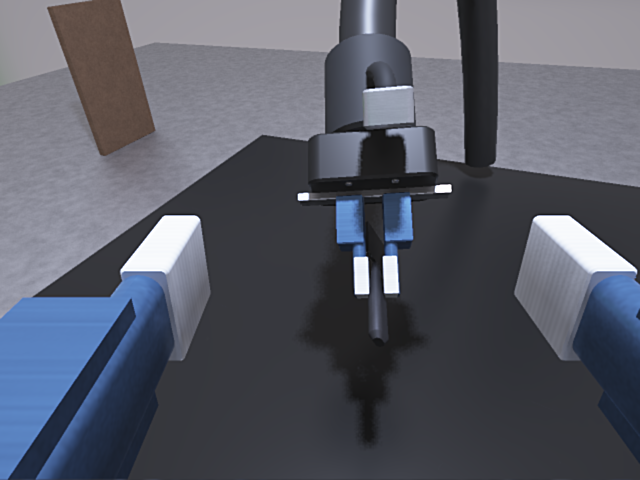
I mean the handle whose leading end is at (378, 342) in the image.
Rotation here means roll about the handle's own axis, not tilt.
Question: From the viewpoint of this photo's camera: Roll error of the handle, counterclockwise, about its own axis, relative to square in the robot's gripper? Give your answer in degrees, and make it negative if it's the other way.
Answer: +25

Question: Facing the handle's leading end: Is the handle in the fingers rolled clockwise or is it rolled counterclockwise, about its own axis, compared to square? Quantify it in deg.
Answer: Counterclockwise, 25 degrees

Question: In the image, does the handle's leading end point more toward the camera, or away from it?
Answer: Toward
